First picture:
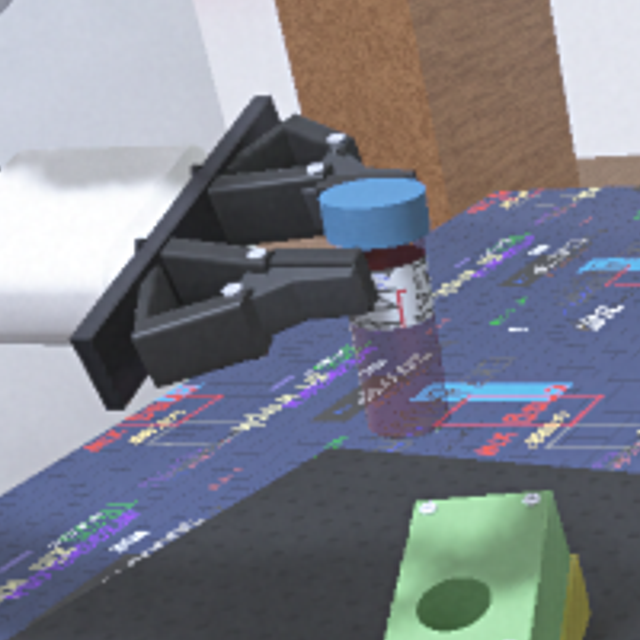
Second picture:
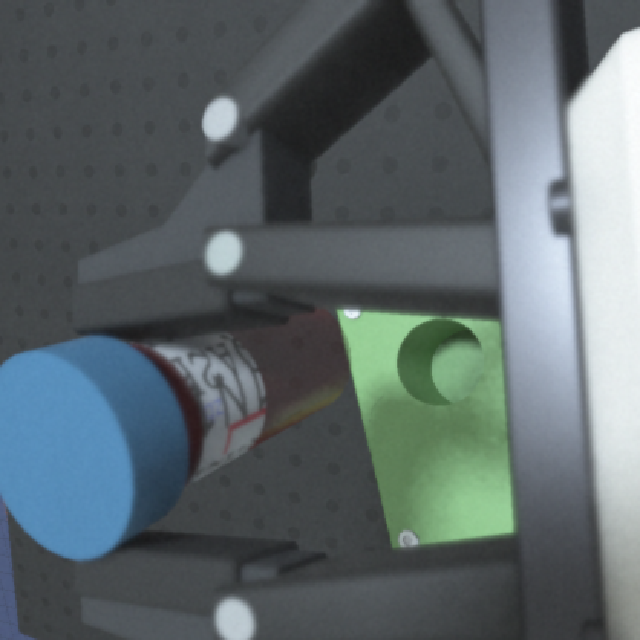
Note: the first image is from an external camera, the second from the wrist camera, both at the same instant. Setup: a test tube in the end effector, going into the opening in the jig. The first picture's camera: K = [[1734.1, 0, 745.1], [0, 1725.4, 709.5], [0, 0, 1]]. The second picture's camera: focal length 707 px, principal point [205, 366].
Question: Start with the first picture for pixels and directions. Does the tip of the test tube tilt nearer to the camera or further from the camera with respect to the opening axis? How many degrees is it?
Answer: Nearer, 13°
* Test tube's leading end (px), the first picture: [409, 424]
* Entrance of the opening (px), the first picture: [453, 604]
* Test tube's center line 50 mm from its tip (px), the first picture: [379, 240]
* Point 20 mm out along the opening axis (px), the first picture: [436, 554]
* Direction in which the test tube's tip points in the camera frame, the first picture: [0.04, 0.84, 0.54]
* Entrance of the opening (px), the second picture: [438, 361]
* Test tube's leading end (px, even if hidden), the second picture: [300, 354]
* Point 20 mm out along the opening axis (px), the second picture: [410, 356]
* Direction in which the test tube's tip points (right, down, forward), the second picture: [0.59, -0.21, 0.78]
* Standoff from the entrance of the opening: 66.1 mm
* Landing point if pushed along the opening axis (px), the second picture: [423, 372]
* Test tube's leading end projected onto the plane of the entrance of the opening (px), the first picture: [470, 598]
